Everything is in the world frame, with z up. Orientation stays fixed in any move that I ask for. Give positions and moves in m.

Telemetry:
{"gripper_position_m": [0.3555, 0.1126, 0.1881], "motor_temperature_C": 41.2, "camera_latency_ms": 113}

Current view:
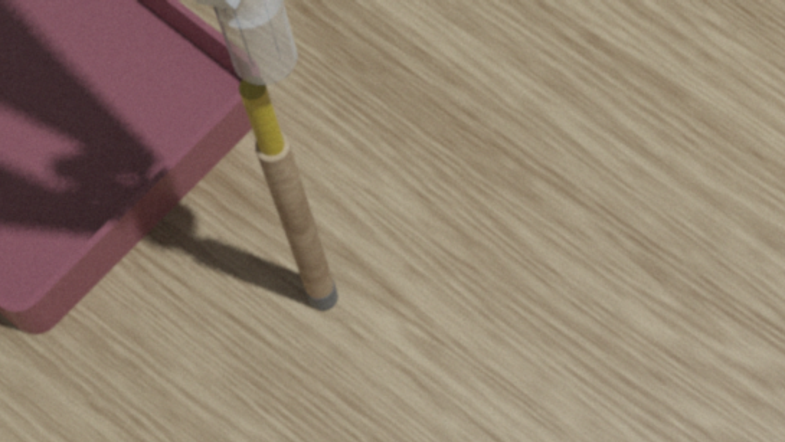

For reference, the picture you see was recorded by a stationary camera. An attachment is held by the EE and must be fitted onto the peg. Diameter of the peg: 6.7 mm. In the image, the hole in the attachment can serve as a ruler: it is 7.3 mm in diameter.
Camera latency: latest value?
113 ms
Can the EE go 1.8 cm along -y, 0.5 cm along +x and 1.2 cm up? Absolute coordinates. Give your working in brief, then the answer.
Now at [0.3555, 0.1126, 0.1881]
Move by [0.0050, -0.0180, 0.0120]
x: 0.3555 + 0.0050 = 0.3605
y: 0.1126 - 0.0180 = 0.0946
z: 0.1881 + 0.0120 = 0.2001
=> [0.3605, 0.0946, 0.2001]
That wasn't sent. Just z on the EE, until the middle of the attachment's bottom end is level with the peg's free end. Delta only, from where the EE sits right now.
[0.0000, 0.0000, -0.0122]
